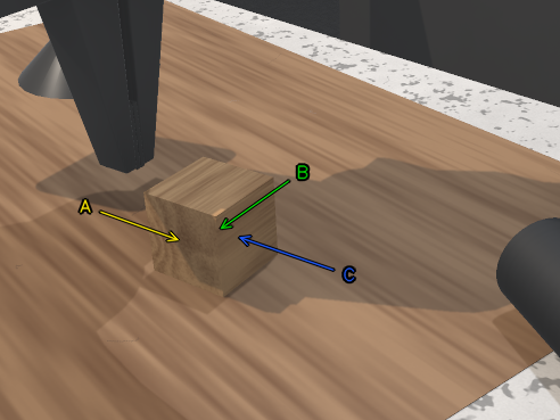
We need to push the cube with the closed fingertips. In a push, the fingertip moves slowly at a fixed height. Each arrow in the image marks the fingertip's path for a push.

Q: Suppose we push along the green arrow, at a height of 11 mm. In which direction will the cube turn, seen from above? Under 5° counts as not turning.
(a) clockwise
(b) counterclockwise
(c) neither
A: c
